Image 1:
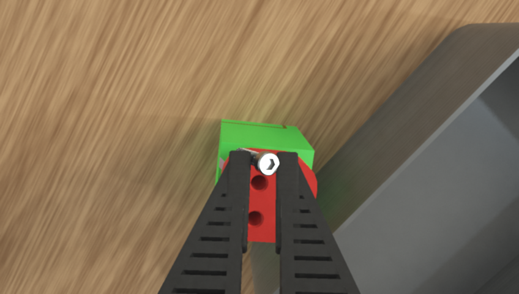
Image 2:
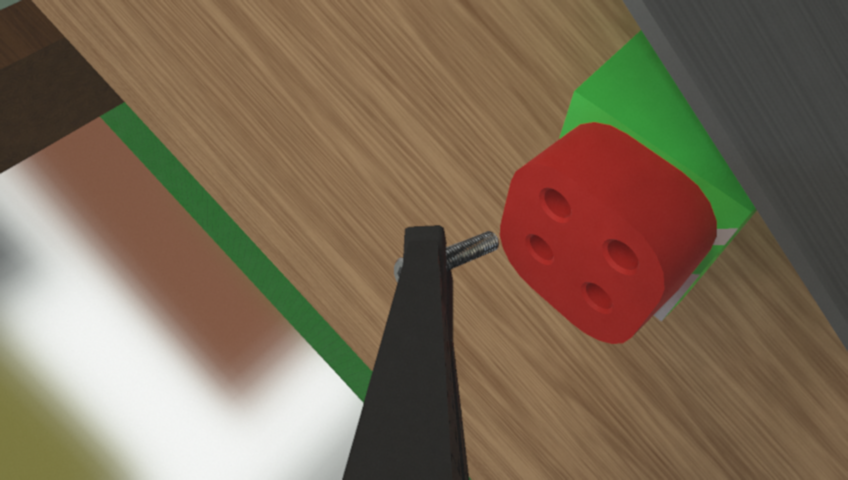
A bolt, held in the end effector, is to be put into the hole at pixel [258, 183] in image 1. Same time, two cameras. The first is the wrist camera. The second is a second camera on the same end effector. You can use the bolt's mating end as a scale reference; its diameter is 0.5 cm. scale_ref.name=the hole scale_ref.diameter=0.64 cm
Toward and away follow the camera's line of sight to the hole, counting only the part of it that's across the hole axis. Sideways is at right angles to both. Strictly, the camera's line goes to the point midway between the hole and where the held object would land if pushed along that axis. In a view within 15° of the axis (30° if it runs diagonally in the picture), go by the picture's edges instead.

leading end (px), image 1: (240,153)
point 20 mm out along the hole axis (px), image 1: (265,200)
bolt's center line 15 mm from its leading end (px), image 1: (255,159)
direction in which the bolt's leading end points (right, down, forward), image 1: [-0.42, -0.12, 0.90]
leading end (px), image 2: (491,240)
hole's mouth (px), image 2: (539,249)
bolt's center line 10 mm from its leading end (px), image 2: (460,253)
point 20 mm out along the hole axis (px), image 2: (471,305)
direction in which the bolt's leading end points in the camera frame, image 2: [0.76, -0.28, 0.59]
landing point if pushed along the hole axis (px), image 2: (494,238)
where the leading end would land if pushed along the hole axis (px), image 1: (240,153)
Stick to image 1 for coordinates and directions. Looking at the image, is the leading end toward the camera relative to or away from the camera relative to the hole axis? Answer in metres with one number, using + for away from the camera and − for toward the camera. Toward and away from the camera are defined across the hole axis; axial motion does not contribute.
-0.014
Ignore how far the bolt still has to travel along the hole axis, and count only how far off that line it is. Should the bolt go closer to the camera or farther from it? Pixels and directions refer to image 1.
Farther
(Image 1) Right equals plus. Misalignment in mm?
-3 mm
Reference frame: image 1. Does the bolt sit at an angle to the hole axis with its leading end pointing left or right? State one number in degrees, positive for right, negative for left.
-19
